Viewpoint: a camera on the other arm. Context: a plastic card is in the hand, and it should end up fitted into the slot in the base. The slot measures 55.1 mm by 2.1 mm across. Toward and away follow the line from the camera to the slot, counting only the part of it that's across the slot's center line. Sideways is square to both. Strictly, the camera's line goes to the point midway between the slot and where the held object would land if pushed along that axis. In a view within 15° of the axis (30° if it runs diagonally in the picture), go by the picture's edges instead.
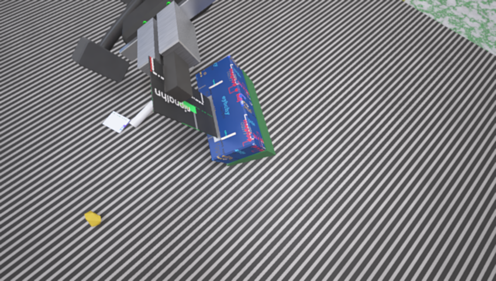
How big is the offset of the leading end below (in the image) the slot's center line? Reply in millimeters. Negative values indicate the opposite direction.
0

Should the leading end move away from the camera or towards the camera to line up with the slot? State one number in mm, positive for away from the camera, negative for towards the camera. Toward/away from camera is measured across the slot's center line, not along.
0
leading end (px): (212, 117)
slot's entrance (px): (212, 117)
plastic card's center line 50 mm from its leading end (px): (183, 100)
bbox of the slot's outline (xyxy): [208, 98, 217, 138]
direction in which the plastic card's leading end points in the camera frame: [0.41, 0.20, 0.89]
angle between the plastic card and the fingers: 93°
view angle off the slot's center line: 40°
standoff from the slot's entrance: 1 mm
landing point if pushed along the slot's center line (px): (213, 117)
